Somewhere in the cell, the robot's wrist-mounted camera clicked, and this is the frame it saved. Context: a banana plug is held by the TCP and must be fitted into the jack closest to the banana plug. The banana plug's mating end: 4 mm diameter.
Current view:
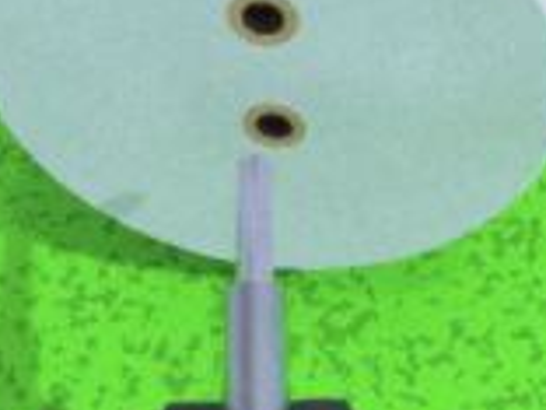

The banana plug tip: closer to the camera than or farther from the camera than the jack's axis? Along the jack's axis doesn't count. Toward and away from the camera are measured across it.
Closer
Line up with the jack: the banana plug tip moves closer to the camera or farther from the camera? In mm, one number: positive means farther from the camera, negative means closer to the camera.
1.8
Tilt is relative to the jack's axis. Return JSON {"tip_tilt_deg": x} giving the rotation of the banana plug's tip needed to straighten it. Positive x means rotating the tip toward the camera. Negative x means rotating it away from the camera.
{"tip_tilt_deg": 1.9}
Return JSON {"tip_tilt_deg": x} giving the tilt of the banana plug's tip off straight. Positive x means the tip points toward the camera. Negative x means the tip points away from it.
{"tip_tilt_deg": -1.9}
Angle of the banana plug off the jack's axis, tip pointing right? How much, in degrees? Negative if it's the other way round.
-10.0
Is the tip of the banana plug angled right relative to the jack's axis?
No
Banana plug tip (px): (253, 162)
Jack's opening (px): (274, 126)
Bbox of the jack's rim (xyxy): [254, 112, 293, 139]
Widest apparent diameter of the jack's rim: 39 px
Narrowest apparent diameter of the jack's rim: 26 px
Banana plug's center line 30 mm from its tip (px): (256, 397)
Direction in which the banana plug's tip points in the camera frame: [0.01, -0.93, 0.37]
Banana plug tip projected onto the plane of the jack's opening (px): (263, 114)
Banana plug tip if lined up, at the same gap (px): (264, 174)
